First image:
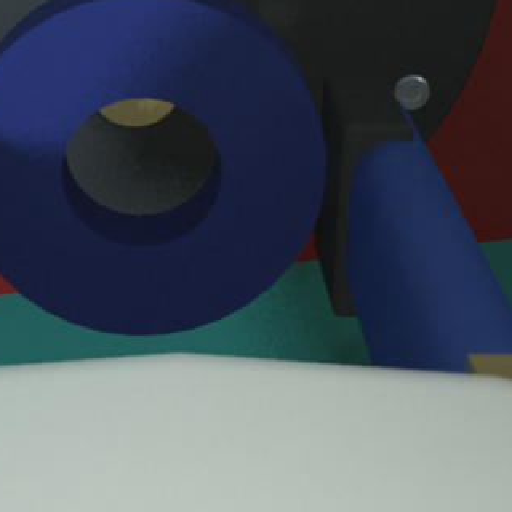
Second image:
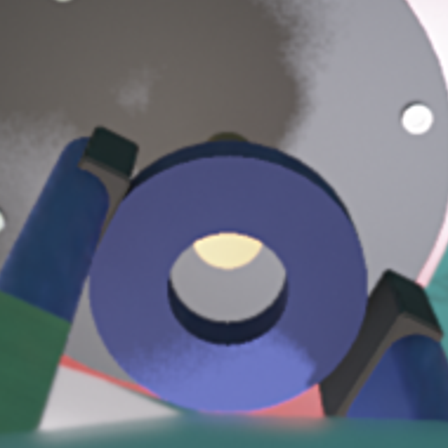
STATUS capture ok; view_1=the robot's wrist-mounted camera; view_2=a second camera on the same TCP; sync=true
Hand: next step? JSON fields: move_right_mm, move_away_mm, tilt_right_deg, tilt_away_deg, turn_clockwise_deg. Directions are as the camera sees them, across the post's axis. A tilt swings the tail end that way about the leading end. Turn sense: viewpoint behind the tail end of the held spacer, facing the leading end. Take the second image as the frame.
{"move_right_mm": 0.1, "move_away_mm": 1.4, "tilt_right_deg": 0, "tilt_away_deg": 0, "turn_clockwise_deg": 0}
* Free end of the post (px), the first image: (134, 82)
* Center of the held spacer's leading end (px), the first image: (141, 145)
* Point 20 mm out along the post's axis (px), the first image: (135, 141)
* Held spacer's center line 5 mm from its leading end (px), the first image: (141, 162)
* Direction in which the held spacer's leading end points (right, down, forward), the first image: [0.00, -0.38, 0.92]
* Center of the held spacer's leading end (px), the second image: (227, 268)
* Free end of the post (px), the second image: (227, 234)
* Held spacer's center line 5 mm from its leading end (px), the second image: (227, 282)
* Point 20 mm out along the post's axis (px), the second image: (228, 282)
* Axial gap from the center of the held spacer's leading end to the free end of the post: 18.1 mm
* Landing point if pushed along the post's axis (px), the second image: (227, 226)
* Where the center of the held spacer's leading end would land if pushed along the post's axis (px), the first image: (140, 92)
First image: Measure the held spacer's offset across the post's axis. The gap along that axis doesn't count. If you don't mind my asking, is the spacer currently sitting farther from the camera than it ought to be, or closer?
farther
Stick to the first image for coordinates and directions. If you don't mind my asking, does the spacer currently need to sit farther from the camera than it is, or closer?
closer
